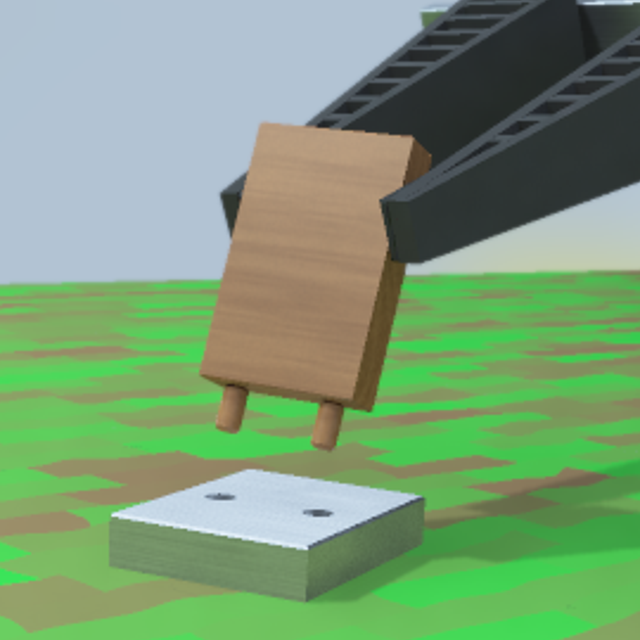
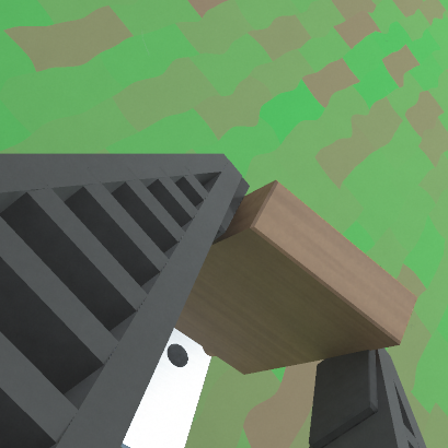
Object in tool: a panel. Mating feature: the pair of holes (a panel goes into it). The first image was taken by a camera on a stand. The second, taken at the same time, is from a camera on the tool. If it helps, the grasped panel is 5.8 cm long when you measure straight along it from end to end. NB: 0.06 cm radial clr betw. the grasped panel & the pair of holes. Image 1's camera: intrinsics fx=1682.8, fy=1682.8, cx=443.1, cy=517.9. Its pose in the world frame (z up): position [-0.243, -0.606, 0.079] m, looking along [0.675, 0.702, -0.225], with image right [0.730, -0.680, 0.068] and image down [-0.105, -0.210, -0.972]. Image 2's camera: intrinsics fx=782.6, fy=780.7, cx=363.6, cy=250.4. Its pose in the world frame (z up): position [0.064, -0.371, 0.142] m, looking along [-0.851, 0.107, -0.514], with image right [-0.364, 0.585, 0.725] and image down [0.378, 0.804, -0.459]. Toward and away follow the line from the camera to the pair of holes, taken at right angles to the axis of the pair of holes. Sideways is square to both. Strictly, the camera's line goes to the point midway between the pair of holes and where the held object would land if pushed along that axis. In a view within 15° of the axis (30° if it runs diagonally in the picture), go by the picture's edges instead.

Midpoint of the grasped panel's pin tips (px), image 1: (273, 440)
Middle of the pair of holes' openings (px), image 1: (268, 504)
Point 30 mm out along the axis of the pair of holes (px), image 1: (276, 341)
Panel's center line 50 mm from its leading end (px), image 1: (336, 179)
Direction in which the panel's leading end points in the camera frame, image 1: [-0.22, 0.97, -0.09]
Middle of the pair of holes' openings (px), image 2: (141, 332)
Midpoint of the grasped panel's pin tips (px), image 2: (173, 320)
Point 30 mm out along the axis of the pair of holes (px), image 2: (228, 271)
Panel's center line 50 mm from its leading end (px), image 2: (311, 274)
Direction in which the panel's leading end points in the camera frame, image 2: [-0.63, 0.22, 0.75]
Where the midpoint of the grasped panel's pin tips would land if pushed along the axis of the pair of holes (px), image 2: (141, 342)
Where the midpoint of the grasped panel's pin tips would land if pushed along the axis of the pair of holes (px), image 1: (270, 501)

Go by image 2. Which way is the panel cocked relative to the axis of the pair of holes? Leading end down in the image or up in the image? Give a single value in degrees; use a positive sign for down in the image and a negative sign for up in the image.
-7

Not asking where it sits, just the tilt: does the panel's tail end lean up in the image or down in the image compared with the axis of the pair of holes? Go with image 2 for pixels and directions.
Down

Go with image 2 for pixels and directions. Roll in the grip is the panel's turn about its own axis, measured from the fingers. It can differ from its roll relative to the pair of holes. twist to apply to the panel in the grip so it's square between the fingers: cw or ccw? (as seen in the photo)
cw

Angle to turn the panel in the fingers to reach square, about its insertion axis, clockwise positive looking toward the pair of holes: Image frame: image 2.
+15°

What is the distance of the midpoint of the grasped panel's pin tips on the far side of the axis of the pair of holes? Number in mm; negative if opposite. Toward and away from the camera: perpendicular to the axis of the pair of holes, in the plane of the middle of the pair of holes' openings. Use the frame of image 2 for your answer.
-1.8

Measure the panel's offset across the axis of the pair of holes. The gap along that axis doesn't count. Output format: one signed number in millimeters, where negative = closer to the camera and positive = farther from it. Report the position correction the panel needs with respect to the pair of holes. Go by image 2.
1.8

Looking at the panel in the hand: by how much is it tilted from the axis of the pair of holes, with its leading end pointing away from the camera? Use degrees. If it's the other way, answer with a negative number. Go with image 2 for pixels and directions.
19

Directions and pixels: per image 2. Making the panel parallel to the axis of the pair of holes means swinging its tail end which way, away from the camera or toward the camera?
Away

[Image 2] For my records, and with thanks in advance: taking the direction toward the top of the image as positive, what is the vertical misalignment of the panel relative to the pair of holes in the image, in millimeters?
-1.9 mm

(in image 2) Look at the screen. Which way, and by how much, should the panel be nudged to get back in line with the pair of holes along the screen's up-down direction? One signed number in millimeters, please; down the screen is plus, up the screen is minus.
-1.9 mm

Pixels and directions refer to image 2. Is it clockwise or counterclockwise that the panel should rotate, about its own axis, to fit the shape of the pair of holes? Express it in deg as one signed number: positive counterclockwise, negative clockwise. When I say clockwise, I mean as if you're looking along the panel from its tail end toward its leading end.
1

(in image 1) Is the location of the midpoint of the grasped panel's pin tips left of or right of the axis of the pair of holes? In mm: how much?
Right, 0.3 mm

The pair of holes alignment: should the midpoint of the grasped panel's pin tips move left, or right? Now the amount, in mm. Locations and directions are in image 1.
Left, 0.3 mm
